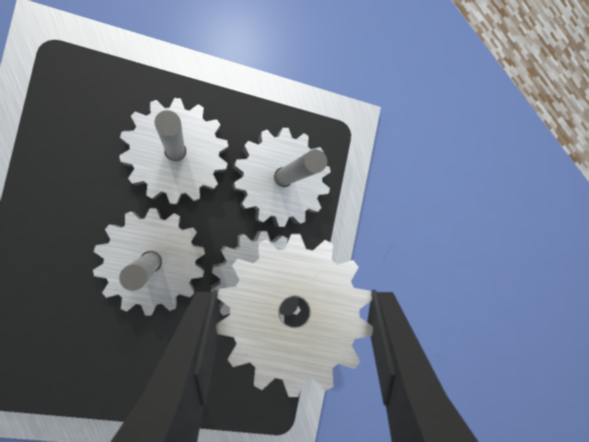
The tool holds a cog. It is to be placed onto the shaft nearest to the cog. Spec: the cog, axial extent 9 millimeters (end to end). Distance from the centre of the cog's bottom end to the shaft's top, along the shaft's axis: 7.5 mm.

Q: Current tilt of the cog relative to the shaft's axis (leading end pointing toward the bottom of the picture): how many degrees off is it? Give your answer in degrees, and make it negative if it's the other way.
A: 12
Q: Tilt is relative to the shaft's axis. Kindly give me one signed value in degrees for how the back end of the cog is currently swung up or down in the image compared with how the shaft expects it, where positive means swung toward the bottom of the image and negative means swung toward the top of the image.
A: -12°
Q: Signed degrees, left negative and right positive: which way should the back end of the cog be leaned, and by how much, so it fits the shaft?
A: +13°
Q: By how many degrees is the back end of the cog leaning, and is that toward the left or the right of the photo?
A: 13°, toward the left.
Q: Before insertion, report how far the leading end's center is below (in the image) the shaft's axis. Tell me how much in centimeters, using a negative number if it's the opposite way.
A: 0.08
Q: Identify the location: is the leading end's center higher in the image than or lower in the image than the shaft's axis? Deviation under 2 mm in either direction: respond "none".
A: none
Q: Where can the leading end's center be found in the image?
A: (294,312)
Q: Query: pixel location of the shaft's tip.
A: (286,303)
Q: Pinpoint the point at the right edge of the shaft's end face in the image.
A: (298,302)
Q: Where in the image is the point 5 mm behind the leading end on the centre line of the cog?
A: (294,312)
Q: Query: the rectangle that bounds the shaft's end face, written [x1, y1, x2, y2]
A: [275, 291, 298, 315]
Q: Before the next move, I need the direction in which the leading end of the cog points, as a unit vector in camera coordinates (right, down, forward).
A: [0.00, 0.21, 0.98]
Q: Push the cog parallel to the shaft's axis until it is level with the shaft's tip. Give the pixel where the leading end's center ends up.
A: (288,306)
